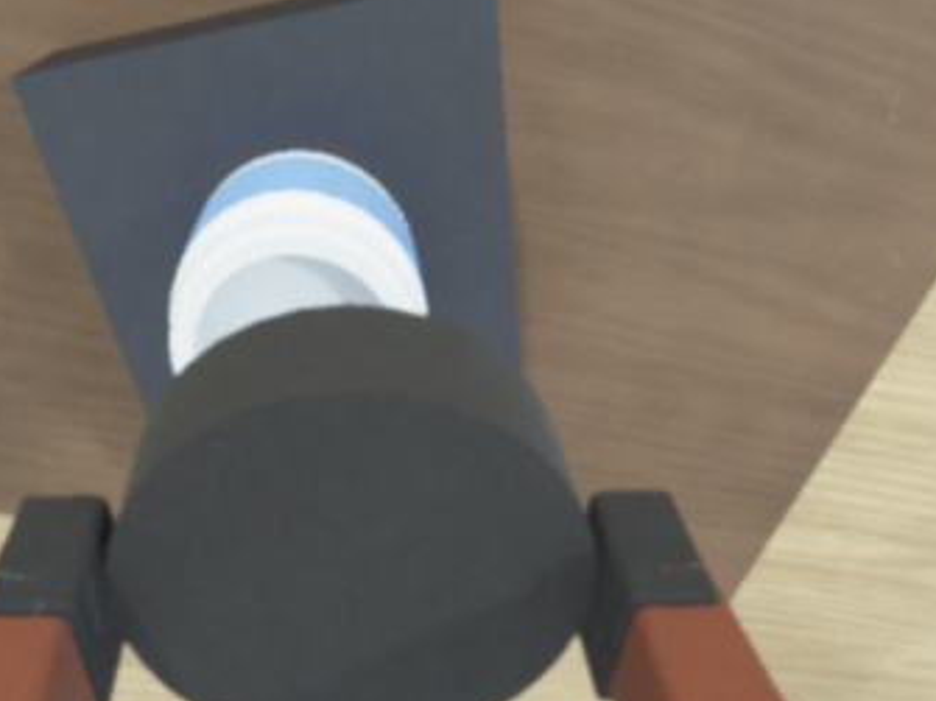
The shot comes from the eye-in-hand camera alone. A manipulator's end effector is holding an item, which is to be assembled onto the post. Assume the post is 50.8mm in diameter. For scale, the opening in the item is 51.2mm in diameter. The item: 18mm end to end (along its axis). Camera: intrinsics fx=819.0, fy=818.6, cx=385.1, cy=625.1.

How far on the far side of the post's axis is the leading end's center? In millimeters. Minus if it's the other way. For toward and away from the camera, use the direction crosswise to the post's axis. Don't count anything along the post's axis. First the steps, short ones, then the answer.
Leading end at [351, 508], post at [298, 361]
Gap along the axis ≈ 70.4 mm
Pushed straight on, it lands at [347, 299]
Its miss has a component of 65.4 px towards the camera
Scale that way ≈ 4.98 px/mm
Offset = 65.4 / 4.98 = 13.1 mm
=> -13.1

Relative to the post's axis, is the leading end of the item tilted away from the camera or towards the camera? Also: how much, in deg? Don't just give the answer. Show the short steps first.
Leading end at [351, 508]
10 mm back along its center line: [353, 560]
If it were straight, that would be at [352, 556]
The difference has a component of 4.3 px away from the camera
At about 6.65 px/mm, that's 4.3 / 6.65 = 0.6 mm
Its back end leans asin(0.6 / 10) = 3° that way, so its leading end points towards the camera
=> 3 degrees towards

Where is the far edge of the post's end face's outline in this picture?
[296, 466]

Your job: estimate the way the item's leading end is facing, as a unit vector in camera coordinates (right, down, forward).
[-0.05, -0.72, 0.69]
